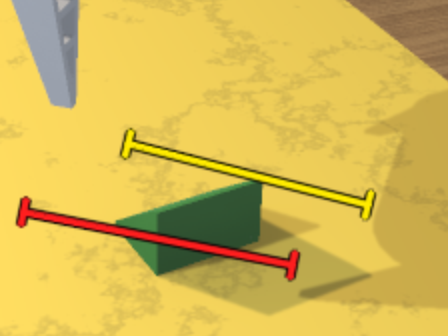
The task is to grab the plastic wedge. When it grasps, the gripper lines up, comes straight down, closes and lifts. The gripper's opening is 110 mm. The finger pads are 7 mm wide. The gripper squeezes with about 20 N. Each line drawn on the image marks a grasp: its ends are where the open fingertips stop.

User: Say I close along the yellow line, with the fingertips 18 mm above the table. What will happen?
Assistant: The fingers miss it, and close on air.
